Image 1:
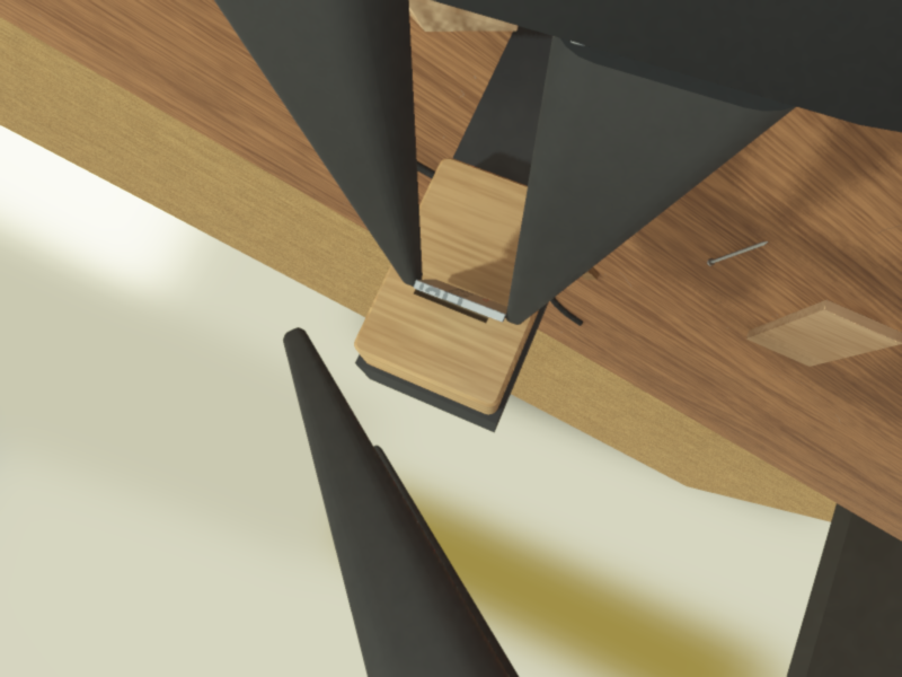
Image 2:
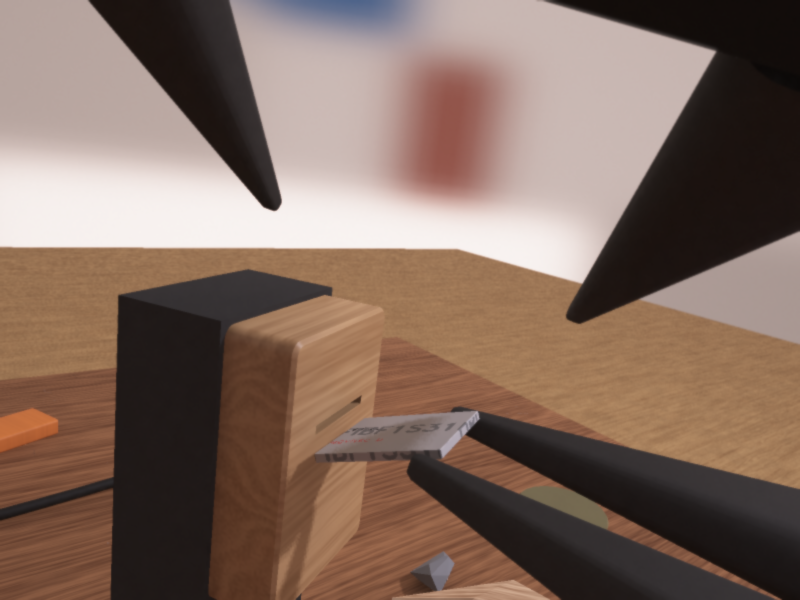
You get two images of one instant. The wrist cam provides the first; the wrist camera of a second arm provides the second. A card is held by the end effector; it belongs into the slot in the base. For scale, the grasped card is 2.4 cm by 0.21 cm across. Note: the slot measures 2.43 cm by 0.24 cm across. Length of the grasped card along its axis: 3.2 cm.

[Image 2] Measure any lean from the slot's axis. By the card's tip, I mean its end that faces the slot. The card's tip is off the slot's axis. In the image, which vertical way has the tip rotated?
Down

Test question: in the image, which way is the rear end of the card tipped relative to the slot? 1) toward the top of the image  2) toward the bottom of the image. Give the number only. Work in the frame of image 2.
1

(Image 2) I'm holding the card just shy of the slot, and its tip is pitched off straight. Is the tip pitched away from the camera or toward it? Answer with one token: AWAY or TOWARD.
AWAY

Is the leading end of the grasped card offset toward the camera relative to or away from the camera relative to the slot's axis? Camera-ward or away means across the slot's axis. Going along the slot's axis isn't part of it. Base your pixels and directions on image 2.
toward

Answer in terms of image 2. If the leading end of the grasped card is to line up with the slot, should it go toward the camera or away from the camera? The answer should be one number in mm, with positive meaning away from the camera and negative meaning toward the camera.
3

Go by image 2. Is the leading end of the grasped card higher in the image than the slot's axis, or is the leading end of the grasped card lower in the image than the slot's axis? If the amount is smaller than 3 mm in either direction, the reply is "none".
lower

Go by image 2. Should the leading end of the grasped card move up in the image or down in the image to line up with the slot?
up
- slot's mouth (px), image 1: (450, 305)
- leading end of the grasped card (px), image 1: (471, 296)
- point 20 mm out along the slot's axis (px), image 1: (447, 283)
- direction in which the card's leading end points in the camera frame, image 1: [0.13, -0.10, 0.99]
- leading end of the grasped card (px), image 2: (341, 438)
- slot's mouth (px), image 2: (339, 413)
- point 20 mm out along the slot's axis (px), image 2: (412, 435)
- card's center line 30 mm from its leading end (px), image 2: (453, 433)
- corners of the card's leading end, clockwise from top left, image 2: (313, 454), (364, 418), (365, 425), (315, 462)
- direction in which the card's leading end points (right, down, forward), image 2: [-0.88, 0.14, 0.45]
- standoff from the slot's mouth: 4 mm
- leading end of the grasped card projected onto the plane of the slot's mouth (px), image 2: (328, 434)
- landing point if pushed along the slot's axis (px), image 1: (471, 300)
